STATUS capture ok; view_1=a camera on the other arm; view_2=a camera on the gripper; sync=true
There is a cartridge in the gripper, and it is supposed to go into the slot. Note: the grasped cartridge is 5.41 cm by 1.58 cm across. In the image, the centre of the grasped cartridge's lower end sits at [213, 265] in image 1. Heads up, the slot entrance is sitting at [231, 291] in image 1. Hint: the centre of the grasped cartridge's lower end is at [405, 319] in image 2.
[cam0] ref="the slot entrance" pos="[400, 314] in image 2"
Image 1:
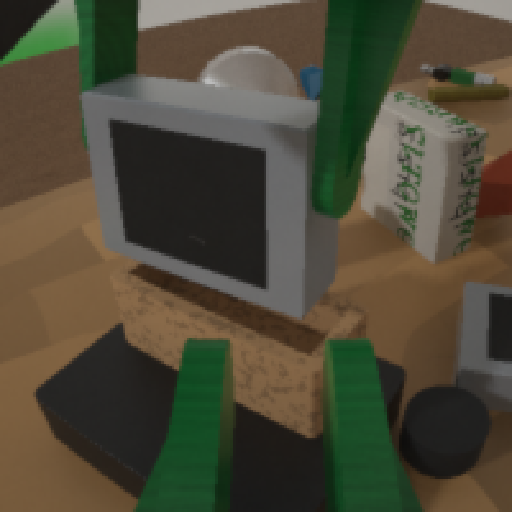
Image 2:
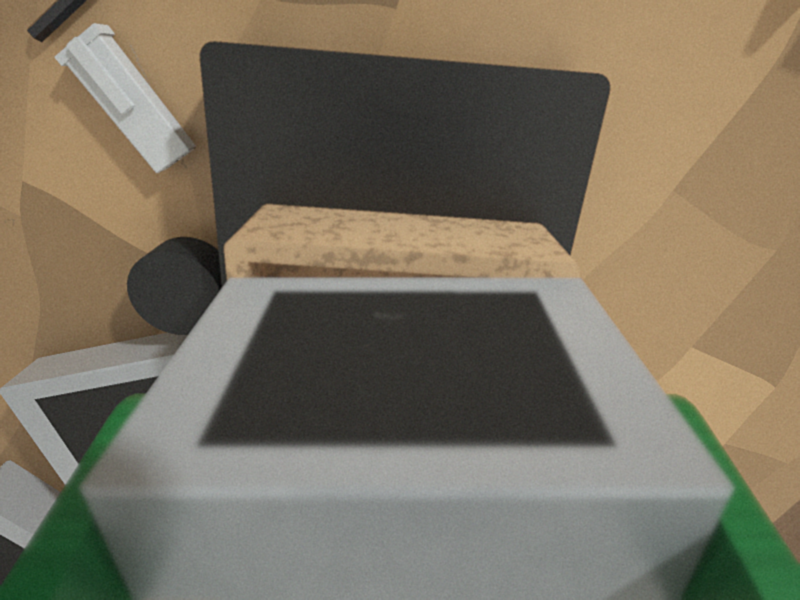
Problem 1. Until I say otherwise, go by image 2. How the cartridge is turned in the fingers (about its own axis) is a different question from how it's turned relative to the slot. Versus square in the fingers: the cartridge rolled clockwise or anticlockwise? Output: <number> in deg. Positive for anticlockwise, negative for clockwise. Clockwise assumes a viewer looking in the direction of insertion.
0
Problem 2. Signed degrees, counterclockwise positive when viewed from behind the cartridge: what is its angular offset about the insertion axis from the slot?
+4
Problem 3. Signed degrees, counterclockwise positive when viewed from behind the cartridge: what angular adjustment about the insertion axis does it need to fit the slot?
-4
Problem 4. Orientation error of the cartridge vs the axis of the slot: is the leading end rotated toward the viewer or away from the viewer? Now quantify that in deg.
3 degrees toward
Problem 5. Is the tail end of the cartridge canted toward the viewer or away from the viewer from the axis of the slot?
Away
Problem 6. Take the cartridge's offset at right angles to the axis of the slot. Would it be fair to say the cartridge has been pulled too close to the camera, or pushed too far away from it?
pulled
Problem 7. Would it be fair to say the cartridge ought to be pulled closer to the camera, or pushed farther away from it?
pushed
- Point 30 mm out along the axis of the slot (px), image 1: [220, 183]
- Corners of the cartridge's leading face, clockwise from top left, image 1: [108, 249], [146, 223], [332, 282], [301, 319]
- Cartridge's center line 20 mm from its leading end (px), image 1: [207, 187]
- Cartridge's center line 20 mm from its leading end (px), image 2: [405, 402]
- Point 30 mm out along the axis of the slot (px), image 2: [399, 421]
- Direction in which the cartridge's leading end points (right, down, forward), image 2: [0.00, -0.48, 0.88]
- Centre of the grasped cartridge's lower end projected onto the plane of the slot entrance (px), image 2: [404, 292]
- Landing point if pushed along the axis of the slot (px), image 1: [217, 301]
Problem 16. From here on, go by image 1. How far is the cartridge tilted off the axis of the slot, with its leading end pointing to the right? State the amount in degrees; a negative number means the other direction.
-2
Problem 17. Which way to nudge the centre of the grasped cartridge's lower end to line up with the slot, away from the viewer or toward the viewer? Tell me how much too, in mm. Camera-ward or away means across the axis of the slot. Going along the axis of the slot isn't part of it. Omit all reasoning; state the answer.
3.2 mm away
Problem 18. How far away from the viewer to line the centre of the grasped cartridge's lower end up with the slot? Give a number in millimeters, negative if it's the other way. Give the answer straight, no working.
3.2
